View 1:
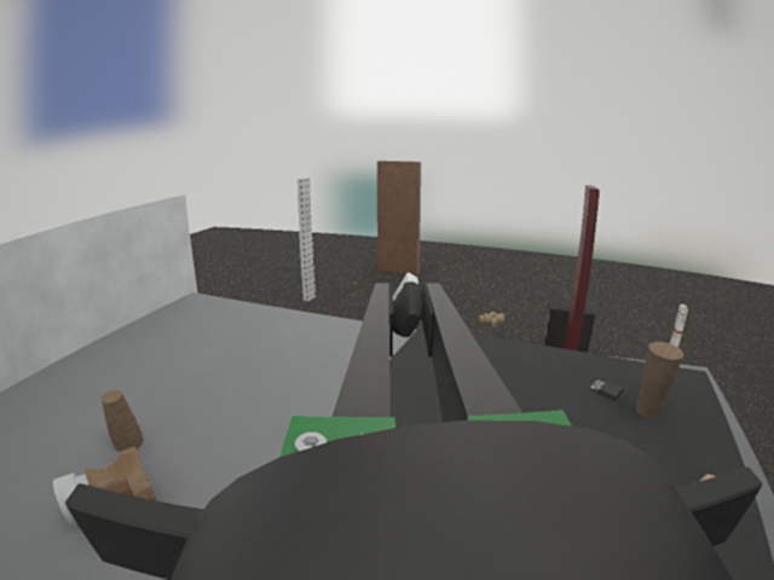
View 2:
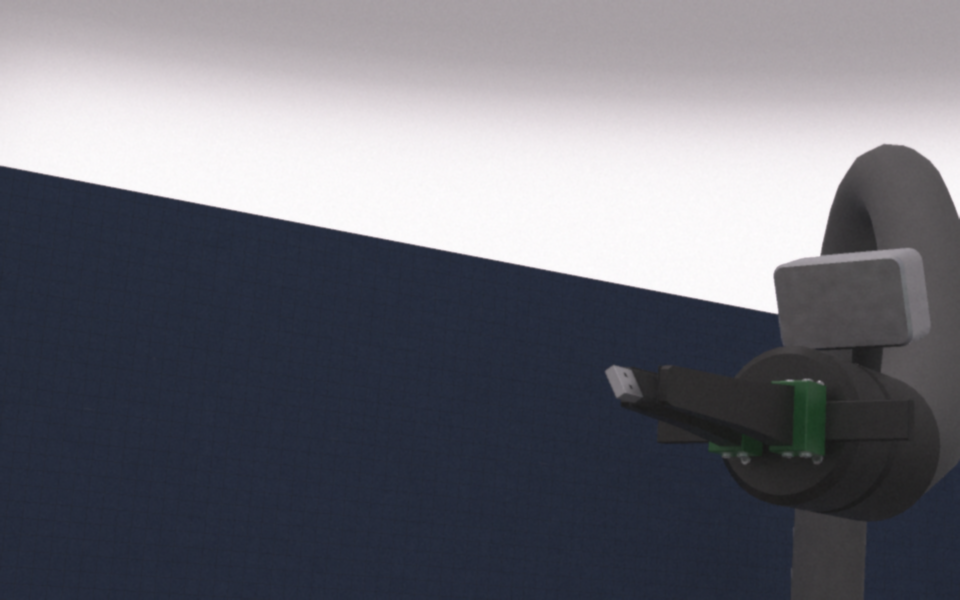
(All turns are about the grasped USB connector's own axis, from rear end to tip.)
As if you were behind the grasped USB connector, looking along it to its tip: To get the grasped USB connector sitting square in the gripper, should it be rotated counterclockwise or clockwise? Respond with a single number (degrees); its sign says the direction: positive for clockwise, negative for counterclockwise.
-30
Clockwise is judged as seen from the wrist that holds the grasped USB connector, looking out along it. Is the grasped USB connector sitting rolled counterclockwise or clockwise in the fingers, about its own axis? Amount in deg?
30 degrees clockwise
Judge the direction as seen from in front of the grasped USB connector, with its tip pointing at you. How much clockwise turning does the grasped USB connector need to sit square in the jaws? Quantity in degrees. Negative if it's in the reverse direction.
30
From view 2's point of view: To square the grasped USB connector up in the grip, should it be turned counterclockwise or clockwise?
Clockwise
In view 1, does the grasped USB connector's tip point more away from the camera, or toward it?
Away
